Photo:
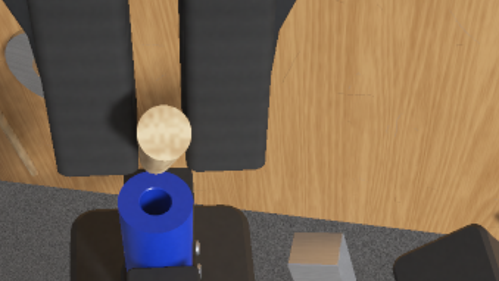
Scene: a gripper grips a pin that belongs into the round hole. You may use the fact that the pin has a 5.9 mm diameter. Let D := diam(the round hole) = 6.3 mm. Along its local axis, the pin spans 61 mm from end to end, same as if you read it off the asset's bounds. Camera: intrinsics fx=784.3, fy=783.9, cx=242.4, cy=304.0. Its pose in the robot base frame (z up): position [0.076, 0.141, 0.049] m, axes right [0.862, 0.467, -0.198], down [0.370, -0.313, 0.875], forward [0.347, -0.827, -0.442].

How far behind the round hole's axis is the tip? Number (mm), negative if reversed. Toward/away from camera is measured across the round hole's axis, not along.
1
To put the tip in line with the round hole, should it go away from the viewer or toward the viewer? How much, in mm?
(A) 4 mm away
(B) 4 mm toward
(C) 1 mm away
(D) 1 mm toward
D
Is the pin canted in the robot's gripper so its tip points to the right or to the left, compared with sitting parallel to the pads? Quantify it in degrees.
Left, 1 deg
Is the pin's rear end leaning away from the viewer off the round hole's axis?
No
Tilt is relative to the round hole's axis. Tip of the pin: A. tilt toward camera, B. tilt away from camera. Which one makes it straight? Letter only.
A
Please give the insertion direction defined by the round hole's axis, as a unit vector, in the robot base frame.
[0.42, -0.91, 0.01]
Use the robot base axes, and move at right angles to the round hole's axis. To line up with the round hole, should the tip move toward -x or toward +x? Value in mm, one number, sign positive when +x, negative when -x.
0
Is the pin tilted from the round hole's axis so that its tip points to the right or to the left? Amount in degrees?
Left, 1 deg
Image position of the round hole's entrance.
(155, 201)
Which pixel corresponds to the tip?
(155, 157)
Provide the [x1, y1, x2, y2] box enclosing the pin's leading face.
[139, 141, 171, 173]
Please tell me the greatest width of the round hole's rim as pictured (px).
32 px
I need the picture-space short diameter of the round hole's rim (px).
26 px
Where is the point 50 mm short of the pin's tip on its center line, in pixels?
(161, 139)
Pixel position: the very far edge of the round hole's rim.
(154, 188)
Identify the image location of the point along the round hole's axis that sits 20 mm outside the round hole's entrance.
(151, 136)
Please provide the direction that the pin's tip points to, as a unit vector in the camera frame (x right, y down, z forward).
[-0.12, -0.14, 0.98]
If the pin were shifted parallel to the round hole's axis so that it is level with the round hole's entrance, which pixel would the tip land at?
(157, 195)
